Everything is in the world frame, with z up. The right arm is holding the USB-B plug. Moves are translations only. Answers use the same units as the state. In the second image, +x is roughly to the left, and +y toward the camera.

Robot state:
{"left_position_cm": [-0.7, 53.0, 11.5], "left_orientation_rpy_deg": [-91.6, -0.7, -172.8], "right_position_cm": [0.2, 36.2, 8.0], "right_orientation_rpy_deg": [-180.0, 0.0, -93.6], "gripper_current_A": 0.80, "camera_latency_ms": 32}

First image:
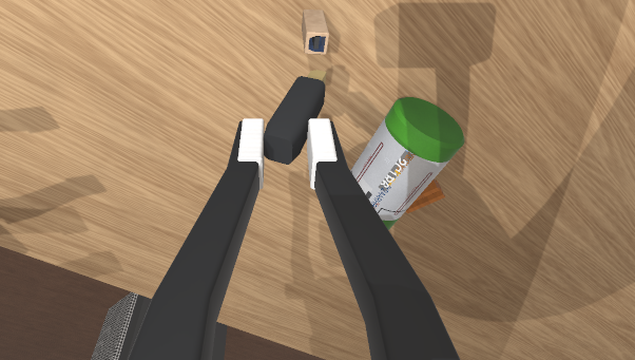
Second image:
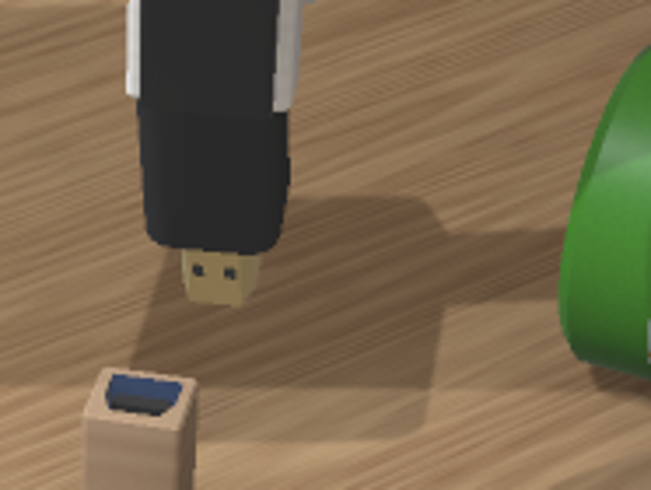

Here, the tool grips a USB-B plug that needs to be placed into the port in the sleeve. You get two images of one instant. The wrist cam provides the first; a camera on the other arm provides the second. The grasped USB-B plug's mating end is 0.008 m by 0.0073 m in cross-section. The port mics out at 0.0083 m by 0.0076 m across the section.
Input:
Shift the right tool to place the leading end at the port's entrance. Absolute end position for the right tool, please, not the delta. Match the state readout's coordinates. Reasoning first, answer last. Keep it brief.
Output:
Now at [0.2, 36.2, 8.0]
Move by [0.8, -0.1, -1.6]
x: 0.2 + 0.8 = 1.0
y: 36.2 - 0.1 = 36.1
z: 8.0 - 1.6 = 6.4
So: [1.0, 36.1, 6.4]
